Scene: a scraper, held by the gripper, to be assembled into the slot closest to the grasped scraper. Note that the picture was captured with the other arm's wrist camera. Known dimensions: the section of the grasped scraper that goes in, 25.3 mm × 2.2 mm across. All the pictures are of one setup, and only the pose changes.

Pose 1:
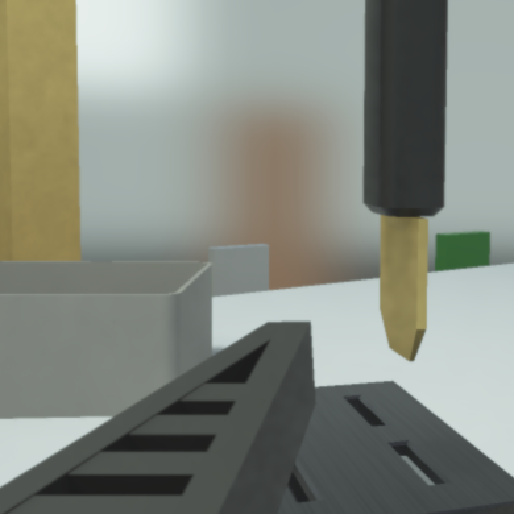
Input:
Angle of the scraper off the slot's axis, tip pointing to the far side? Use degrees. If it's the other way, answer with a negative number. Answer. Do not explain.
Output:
0
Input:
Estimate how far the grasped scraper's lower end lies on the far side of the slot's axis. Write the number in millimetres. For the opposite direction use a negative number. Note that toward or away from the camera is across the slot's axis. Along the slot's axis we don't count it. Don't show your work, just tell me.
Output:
-1.4
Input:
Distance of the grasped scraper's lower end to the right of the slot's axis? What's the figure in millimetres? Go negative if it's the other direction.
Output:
-4.1
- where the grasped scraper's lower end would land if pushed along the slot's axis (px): [399, 463]
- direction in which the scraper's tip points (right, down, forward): [-0.02, 1.00, 0.10]
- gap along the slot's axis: 24.3 mm

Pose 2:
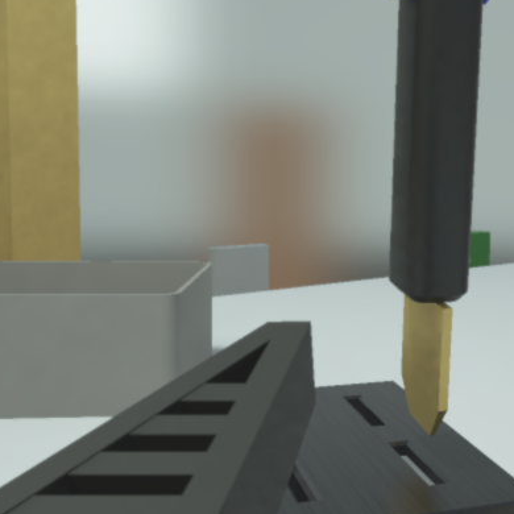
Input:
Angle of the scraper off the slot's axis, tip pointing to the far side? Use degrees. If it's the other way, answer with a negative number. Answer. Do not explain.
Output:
5
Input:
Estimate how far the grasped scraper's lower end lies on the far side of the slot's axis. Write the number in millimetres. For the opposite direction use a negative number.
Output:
5.9
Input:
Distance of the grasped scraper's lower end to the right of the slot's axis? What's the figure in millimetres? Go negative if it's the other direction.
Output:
0.7
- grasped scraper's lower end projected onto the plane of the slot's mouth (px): [421, 452]
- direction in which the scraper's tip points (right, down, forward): [-0.05, 0.98, 0.18]
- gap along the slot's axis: 6.6 mm

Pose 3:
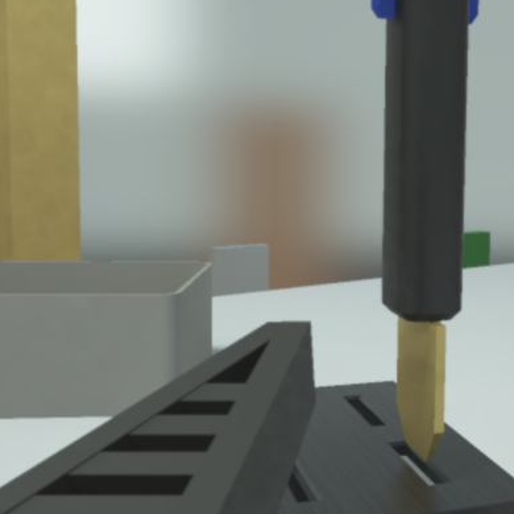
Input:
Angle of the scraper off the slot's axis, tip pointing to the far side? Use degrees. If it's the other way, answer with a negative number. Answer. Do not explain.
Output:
0
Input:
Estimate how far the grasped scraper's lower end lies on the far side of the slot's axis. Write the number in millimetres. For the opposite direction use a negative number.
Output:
0.0
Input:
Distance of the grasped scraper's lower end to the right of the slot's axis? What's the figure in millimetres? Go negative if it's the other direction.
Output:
0.0
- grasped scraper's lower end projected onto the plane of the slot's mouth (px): [417, 461]
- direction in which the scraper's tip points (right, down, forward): [-0.03, 1.00, 0.09]
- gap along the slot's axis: 2.3 mm

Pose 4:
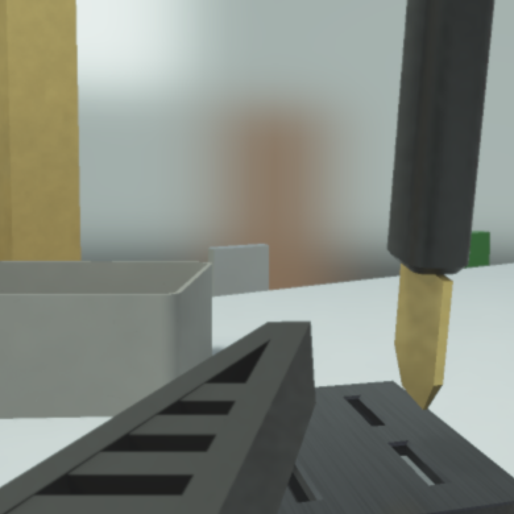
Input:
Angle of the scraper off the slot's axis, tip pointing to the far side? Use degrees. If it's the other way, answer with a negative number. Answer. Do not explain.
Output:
7
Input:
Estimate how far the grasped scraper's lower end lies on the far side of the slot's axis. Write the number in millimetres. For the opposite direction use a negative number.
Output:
2.8
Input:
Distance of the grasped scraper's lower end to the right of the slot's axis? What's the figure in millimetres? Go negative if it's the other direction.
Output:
-1.1
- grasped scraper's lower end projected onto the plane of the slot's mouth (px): [413, 456]
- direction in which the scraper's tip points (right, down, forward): [-0.10, 0.97, 0.21]
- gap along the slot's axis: 13.7 mm

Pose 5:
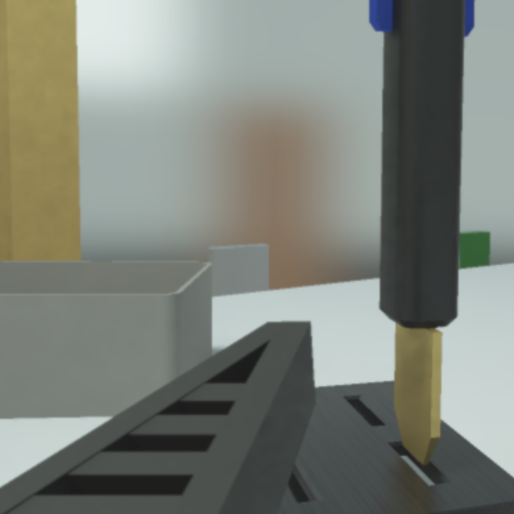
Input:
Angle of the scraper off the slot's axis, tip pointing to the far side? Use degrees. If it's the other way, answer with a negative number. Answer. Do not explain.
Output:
0
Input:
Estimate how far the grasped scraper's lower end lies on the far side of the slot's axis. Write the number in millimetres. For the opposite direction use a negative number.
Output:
3.8
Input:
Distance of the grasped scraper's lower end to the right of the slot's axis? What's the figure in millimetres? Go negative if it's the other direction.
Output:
-0.7
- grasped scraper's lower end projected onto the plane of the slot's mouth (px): [415, 455]
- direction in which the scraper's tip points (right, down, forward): [-0.03, 1.00, 0.09]
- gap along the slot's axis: 0.2 mm

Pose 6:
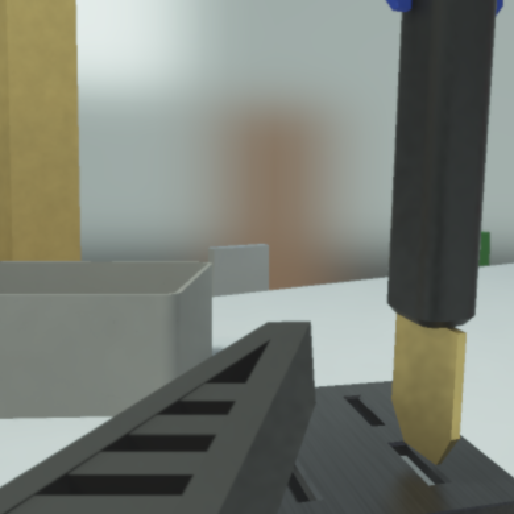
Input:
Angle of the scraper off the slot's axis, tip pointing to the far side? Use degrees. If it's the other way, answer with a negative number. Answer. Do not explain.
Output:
5
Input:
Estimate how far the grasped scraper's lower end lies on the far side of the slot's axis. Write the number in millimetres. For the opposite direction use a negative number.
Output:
-2.6
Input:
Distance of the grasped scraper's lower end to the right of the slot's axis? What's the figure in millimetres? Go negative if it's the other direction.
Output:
0.9
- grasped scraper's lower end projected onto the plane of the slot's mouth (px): [421, 465]
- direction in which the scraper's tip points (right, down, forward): [-0.07, 0.98, 0.17]
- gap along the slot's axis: 2.9 mm

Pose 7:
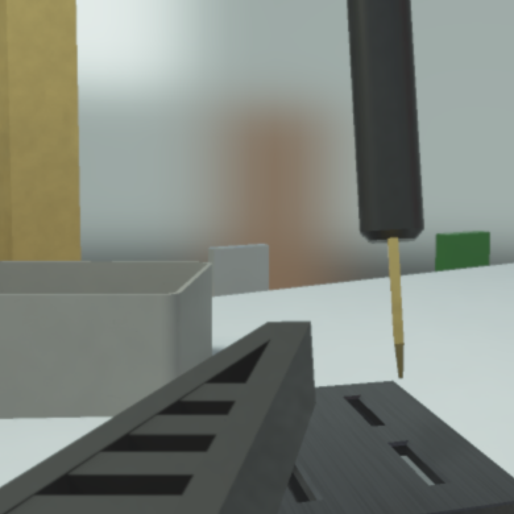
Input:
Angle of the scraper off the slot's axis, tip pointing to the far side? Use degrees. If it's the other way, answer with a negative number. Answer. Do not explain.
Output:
-9
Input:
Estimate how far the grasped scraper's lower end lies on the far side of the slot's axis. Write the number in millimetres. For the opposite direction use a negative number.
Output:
6.2
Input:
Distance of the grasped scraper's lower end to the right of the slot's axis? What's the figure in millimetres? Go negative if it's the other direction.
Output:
-4.3
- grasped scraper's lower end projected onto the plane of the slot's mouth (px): [399, 451]
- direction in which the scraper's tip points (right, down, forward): [0.06, 1.00, -0.05]
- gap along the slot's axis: 17.7 mm

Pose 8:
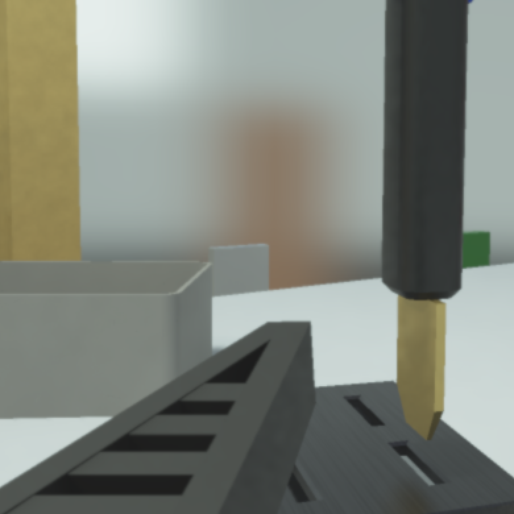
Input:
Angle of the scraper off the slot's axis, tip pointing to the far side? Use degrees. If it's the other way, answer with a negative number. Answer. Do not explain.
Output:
0
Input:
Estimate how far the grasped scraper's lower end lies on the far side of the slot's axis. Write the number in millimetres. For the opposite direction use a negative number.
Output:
0.0
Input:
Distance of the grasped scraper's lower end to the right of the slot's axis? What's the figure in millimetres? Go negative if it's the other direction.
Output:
-0.1
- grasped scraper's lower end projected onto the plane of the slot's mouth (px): [417, 461]
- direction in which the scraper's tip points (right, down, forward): [-0.02, 1.00, 0.09]
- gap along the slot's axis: 7.0 mm
